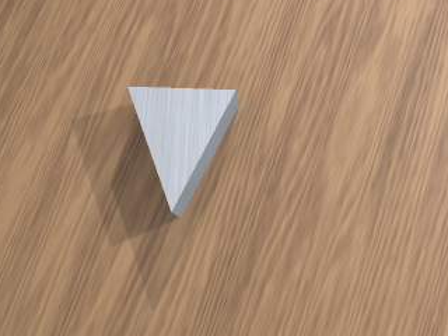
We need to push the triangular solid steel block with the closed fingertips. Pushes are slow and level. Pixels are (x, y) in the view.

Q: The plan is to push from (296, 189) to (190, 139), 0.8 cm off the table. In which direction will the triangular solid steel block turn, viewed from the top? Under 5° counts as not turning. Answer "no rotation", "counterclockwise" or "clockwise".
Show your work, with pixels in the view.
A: In the view, it goes mostly left.
The center of mass is at (182, 134).
The push's line passes through the center of mass.
Pushing left, through the center of mass, slides it with almost no turn.
Answer: no rotation
